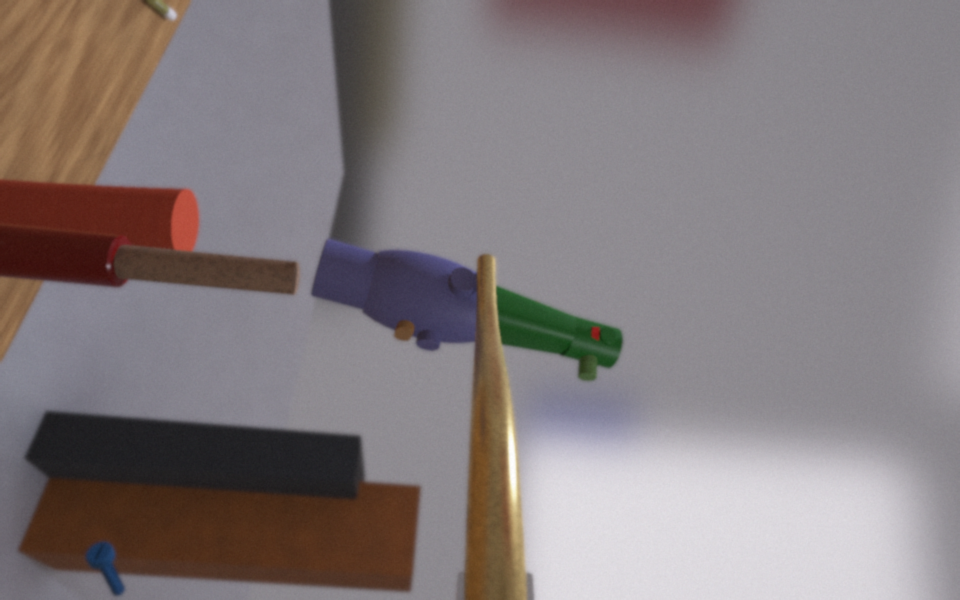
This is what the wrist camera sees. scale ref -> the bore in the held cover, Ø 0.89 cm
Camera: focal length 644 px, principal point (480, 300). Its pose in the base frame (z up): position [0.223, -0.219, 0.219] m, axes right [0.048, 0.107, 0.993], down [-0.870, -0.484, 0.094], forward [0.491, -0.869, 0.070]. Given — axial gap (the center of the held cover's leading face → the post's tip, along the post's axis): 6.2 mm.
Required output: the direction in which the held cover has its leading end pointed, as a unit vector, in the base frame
[0.09, 0.20, -0.98]

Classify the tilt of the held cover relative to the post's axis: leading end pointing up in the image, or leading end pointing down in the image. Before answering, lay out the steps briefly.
Leading end at (318, 267)
50 mm back along its center line: (507, 319)
If it were straight, that would be at (518, 286)
The difference has a component of 34.2 px down in the image
At about 3.88 px/mm, that's 34.2 / 3.88 = 8.8 mm
Its rear end leans asin(8.8 / 50) = 10° that way, so its leading end points up in the image
=> Up

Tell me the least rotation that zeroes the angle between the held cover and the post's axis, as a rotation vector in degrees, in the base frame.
[-11, 5, 0]

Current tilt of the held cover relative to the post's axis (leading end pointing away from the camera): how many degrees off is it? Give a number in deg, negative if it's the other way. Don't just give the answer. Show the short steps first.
If it were straight, the held cover would be seen about 80° from end-on
It's seen about 87° from end-on
Its rear end leans 87 - 80 = 7° away from the camera, so its leading end points toward the camera
=> -7

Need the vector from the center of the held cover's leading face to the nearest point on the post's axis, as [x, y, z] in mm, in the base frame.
[-0.6, -5.6, 0.0]

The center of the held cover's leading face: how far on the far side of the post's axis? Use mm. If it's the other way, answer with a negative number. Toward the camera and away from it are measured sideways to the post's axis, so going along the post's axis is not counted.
-4.5

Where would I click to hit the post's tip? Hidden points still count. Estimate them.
(296, 278)

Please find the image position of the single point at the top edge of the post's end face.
(297, 261)

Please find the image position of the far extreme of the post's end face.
(299, 278)

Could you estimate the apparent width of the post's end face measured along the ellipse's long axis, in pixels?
33 px

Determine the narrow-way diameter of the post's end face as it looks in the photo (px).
7 px

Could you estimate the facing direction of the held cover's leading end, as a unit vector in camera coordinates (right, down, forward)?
[-0.94, -0.26, -0.20]

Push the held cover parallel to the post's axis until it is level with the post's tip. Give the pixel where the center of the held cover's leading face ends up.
(293, 264)

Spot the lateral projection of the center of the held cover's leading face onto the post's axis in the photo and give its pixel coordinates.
(320, 280)
